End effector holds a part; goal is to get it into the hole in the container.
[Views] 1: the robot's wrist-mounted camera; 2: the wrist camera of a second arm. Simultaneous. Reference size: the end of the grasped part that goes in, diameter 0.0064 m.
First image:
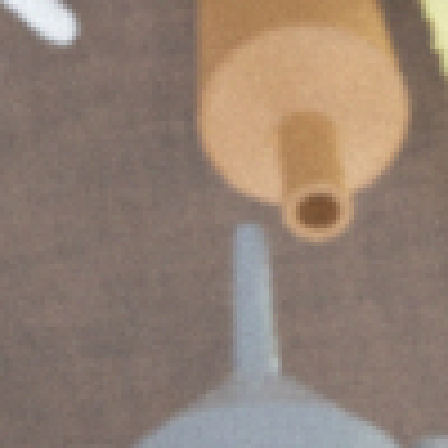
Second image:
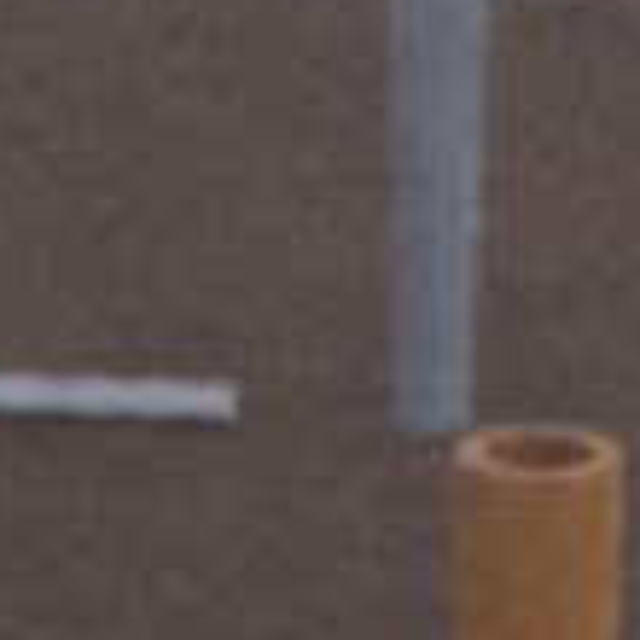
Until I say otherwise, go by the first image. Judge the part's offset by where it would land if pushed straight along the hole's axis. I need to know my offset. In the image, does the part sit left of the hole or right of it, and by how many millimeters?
Left of it, 12 mm
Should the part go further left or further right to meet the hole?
right
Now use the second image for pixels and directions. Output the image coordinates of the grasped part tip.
(429, 419)
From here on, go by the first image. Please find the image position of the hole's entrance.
(318, 212)
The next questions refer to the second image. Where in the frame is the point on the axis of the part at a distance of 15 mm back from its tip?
(434, 208)
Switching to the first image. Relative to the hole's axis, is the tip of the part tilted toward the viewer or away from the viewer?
Toward
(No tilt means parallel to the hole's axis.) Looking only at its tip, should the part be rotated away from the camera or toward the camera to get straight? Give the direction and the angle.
Away from the camera, 1.6°
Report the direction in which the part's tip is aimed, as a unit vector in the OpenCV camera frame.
[-0.01, -0.41, 0.91]
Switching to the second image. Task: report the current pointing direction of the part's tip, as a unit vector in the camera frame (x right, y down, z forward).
[-0.06, 0.93, 0.35]
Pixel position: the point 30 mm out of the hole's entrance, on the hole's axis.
(546, 42)
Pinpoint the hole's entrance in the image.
(539, 452)
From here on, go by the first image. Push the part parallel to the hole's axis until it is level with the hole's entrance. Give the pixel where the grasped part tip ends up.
(248, 218)
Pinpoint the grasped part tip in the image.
(249, 236)
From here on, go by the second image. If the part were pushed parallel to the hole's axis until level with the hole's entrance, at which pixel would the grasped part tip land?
(429, 493)
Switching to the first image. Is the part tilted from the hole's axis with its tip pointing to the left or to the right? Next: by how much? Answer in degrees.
0.6 deg right
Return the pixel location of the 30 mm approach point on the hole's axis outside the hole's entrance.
(335, 322)
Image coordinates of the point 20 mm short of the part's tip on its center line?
(253, 313)
